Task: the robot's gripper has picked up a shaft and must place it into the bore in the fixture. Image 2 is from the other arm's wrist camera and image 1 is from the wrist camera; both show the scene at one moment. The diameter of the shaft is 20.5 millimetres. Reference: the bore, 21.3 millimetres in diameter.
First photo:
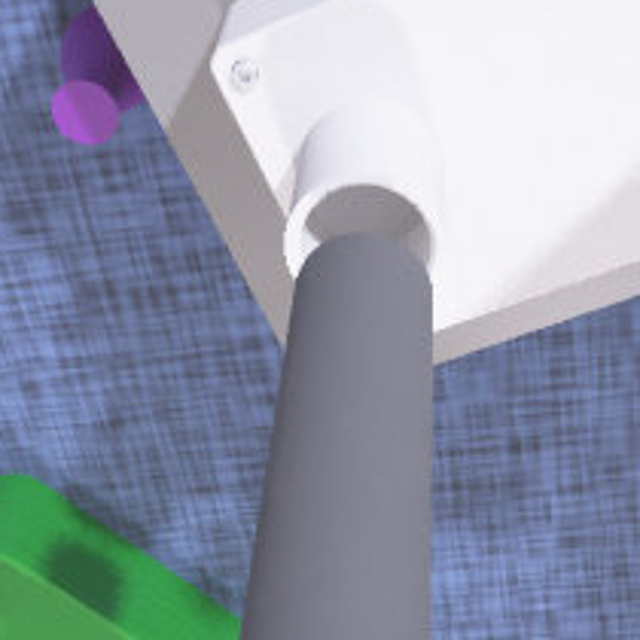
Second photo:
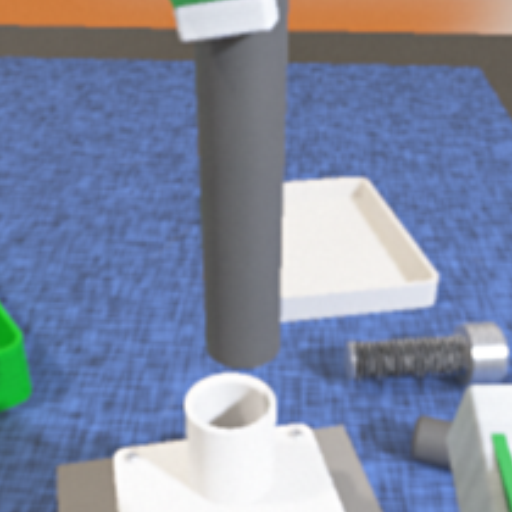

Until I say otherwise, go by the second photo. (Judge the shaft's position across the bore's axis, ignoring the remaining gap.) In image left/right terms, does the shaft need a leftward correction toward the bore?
Yes

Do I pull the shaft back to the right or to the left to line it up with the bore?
left

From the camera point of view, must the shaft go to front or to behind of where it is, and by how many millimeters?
To behind, 1 mm

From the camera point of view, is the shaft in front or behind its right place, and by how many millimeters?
In front, 1 mm

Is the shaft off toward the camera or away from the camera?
toward the camera
